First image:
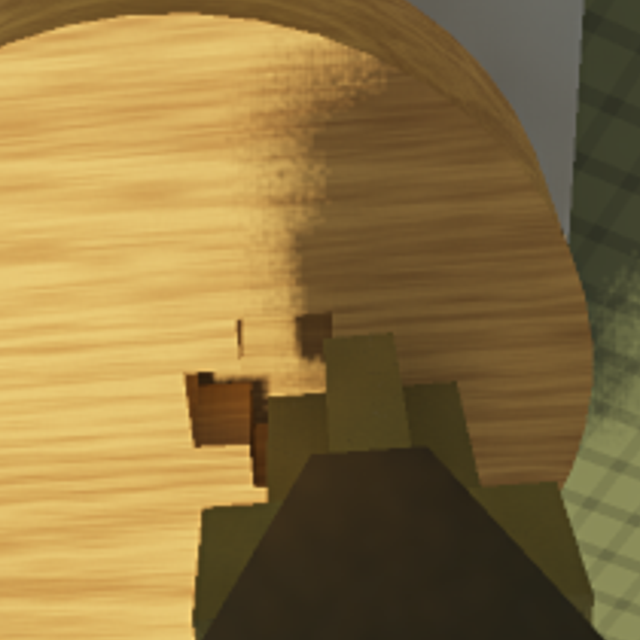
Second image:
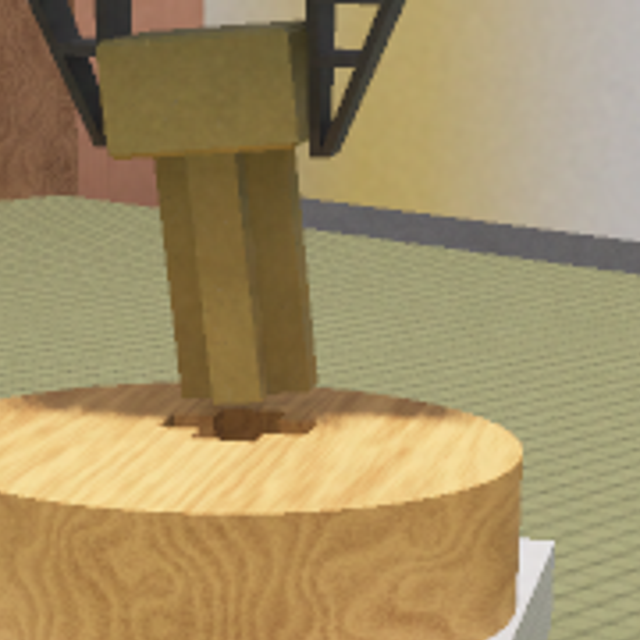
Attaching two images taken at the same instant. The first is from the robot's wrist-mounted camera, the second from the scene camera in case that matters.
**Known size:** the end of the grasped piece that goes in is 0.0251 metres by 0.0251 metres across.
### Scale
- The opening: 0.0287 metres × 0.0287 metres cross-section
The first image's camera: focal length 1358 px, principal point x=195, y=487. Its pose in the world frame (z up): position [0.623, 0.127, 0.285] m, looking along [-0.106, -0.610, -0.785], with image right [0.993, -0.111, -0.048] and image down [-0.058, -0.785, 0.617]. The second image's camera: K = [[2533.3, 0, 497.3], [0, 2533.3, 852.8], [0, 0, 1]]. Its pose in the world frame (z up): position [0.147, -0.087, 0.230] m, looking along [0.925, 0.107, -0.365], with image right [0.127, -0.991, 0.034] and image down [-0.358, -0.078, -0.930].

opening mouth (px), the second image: x=239, y=424
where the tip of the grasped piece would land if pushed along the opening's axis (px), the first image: x=362, y=400
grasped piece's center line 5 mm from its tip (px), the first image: x=365, y=437

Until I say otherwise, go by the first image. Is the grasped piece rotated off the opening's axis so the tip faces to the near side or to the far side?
far side

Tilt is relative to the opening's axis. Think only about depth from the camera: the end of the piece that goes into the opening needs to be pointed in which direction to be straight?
Toward the camera
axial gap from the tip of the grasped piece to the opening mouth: 4.5 mm
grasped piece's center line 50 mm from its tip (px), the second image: x=221, y=124
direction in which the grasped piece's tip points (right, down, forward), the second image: [0.07, 0.94, 0.35]
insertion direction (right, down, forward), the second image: [-0.03, 0.93, 0.36]

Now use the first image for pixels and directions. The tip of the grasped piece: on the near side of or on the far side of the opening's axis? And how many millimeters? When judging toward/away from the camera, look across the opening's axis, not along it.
near side, 0.1 mm
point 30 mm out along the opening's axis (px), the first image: x=292, y=544
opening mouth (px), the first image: x=290, y=404
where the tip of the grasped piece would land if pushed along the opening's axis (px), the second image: x=250, y=414
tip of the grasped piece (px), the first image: x=363, y=419

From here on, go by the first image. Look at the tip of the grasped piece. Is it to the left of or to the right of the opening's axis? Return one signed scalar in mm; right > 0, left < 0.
9.9

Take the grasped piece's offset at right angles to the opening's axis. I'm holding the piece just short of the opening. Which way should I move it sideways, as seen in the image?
Left.

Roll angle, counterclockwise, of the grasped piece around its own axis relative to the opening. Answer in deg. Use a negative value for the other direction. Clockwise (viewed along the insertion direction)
1
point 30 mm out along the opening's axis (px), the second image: x=238, y=265
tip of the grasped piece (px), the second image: x=250, y=391
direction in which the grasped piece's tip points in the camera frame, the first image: [0.06, -0.53, 0.85]
